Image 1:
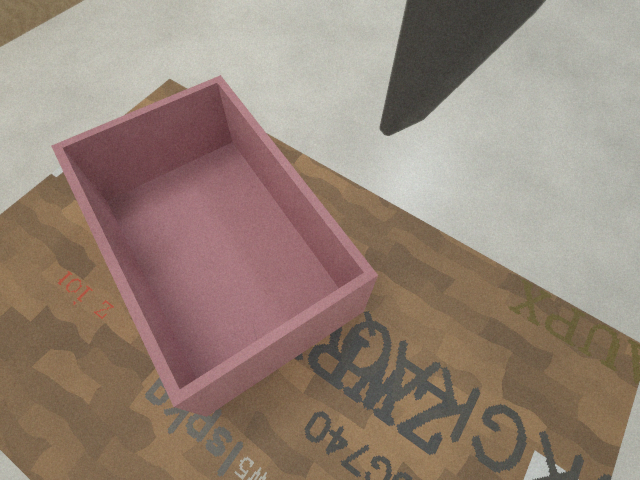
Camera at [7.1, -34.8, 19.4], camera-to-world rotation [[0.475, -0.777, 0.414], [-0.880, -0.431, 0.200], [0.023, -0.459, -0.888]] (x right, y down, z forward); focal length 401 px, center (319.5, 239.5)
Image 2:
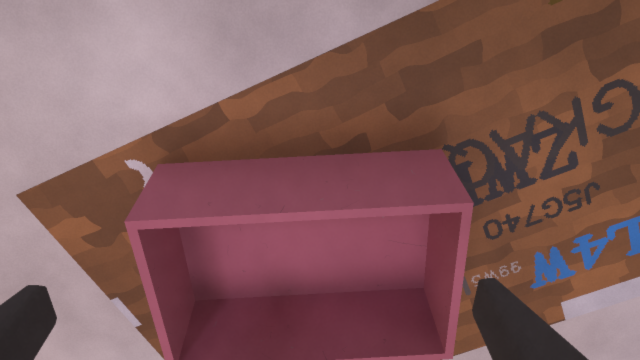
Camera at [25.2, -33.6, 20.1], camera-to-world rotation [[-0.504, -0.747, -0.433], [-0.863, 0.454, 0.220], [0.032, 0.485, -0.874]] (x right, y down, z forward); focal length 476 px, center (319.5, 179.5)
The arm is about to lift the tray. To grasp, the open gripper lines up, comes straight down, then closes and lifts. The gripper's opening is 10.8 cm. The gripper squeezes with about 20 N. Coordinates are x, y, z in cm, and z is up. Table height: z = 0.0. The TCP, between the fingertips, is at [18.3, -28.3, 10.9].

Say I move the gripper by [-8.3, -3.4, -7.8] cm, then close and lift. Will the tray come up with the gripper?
Yes.

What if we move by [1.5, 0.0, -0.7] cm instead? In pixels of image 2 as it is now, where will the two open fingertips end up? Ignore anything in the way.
[20, 245] and [445, 240]

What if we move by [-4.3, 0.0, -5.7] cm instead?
[199, 269] and [468, 265]

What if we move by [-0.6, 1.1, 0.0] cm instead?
[38, 335] and [445, 327]

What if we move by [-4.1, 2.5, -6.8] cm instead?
[153, 275] and [405, 271]
